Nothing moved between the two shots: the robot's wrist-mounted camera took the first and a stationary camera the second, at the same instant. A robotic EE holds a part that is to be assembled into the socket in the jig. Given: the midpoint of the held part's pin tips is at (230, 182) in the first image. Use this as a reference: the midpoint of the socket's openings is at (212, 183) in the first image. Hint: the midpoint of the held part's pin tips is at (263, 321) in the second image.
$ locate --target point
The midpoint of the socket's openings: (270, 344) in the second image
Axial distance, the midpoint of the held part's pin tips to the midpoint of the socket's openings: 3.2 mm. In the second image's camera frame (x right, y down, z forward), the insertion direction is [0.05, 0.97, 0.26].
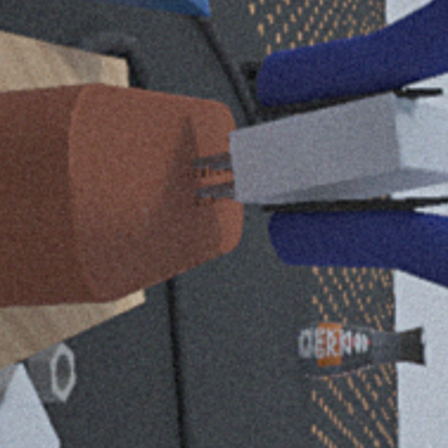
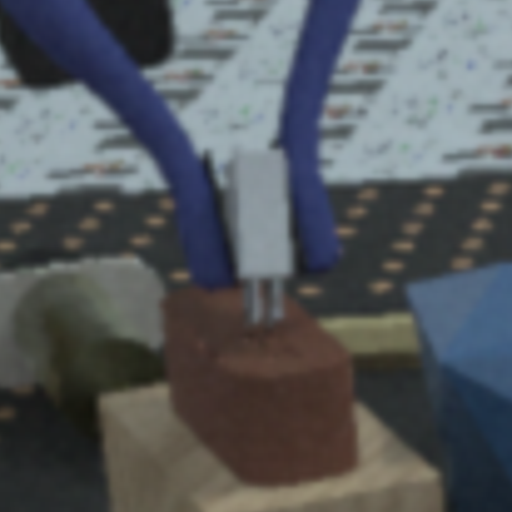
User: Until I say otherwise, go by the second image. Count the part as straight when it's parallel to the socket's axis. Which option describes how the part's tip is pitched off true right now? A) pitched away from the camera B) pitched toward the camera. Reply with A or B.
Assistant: B

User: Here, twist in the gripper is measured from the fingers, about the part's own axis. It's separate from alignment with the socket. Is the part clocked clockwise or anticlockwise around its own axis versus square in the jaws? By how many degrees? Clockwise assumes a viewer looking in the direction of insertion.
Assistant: 7° clockwise

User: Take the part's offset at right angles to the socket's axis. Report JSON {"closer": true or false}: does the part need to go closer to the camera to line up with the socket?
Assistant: {"closer": true}

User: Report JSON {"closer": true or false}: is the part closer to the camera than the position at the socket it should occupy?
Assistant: {"closer": false}

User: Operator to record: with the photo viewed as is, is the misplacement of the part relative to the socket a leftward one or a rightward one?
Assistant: Leftward

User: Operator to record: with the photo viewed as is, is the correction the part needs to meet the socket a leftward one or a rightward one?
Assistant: Rightward

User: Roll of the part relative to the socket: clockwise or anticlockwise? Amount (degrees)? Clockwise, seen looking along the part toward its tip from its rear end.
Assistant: 8° clockwise

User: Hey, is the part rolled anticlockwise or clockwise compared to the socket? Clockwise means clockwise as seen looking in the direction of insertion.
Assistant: Clockwise

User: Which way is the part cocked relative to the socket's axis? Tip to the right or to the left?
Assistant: Left
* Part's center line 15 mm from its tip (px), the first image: (334, 159)
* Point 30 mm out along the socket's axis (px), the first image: (447, 166)
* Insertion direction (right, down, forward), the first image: [-0.98, 0.07, 0.18]
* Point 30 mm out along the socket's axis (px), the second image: (253, 170)
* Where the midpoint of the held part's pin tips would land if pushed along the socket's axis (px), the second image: (265, 340)
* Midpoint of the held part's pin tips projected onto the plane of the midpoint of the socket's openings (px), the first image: (205, 183)

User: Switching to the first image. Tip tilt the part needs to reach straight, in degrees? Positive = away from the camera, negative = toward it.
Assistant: -20°
